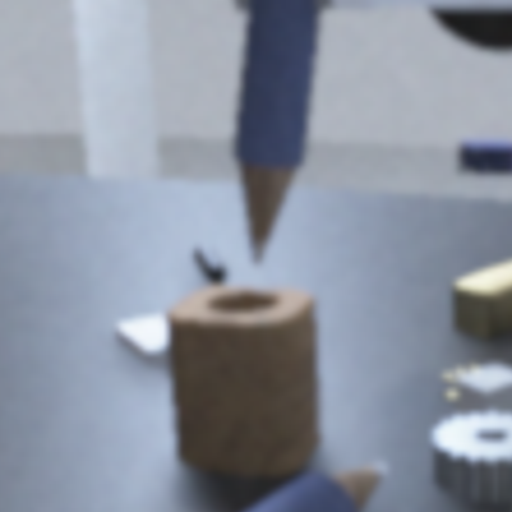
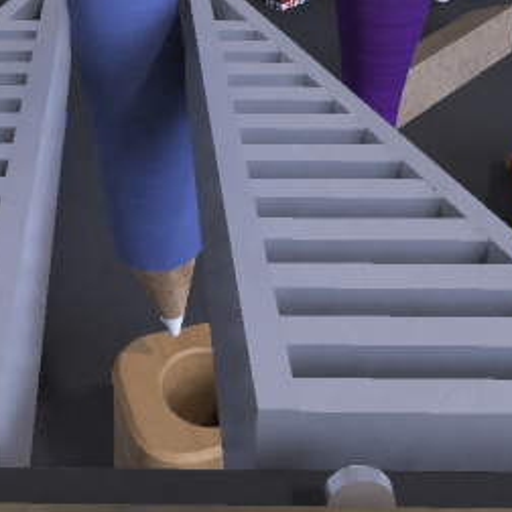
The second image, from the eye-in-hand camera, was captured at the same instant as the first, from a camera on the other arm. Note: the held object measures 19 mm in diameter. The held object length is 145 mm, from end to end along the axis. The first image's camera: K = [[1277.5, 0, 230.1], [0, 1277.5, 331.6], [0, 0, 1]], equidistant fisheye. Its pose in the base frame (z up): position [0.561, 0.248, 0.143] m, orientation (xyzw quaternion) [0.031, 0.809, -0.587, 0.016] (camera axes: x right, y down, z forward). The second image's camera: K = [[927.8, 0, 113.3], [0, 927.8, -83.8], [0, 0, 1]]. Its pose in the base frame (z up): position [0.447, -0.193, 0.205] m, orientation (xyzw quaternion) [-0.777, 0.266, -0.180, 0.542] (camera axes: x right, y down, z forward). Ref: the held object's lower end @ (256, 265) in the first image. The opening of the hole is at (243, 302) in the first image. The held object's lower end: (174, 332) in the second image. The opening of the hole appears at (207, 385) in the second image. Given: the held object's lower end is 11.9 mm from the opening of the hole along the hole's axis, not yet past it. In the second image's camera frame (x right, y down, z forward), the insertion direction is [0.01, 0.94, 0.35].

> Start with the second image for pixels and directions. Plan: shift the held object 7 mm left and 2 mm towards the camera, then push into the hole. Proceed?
No. That move goes the wrong way. Tilt the held object's tail end 7° right and 7° away from the camera, pivoting on its bottom. Shift the held object 7 mm right and 2 mm towards the camera. Then guide it straight in.
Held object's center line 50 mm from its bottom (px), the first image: (277, 77)
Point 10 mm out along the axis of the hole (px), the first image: (241, 266)
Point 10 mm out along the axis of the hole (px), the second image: (208, 348)
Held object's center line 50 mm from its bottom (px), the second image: (145, 147)
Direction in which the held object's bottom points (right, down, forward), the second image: [0.14, 0.89, 0.44]
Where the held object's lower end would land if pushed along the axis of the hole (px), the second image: (174, 375)
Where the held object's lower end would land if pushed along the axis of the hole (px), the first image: (258, 308)
